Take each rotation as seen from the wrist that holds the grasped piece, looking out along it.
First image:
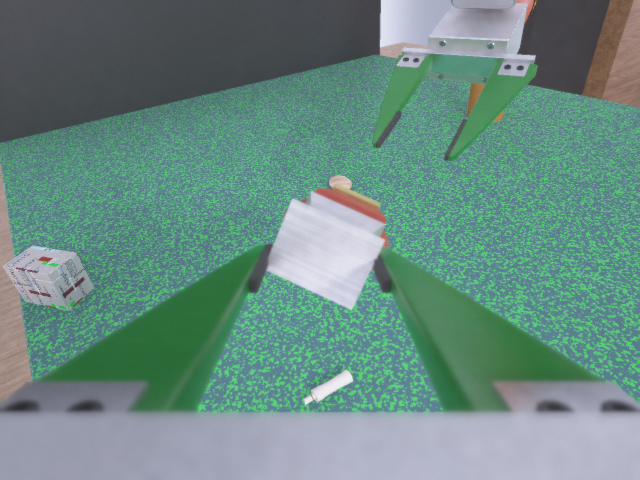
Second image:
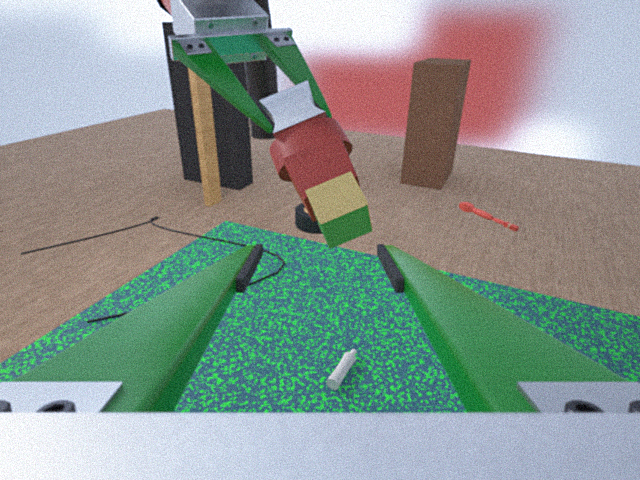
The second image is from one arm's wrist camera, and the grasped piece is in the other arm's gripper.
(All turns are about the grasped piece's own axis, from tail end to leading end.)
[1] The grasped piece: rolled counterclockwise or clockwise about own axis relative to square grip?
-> Clockwise
